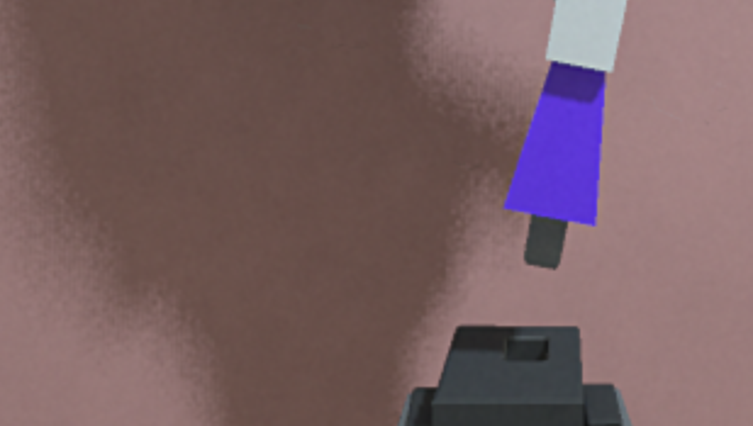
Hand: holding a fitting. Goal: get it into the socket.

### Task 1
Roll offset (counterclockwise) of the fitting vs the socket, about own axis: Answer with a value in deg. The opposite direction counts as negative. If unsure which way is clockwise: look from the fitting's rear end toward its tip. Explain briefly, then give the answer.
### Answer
Across its tip, its midline runs from (526, 257) to (557, 263)
Matched to the socket, that would run from (526, 257) to (557, 262)
So it's rolled about 2° clockwise
Final answer: -2

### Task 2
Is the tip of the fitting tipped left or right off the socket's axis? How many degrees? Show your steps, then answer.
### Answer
Tip at (541, 260)
30 mm back along its center line: (574, 89)
If it were straight, that would be at (541, 85)
The difference has a component of 33.1 px right
At about 6.07 px/mm, that's 33.1 / 6.07 = 5.5 mm
Its rear end leans asin(5.5 / 30) = 11° that way, so its tip points left
Final answer: Left, 11 degrees

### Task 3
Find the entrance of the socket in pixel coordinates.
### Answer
(526, 347)

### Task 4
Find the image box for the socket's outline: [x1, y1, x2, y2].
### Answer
[503, 336, 548, 360]

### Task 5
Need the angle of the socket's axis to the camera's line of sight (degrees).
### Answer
68 degrees

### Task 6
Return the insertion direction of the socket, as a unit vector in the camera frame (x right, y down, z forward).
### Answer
[-0.01, 0.95, 0.30]

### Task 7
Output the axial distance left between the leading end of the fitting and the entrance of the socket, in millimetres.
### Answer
16.6 mm

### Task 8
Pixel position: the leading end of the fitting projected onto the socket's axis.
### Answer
(525, 259)
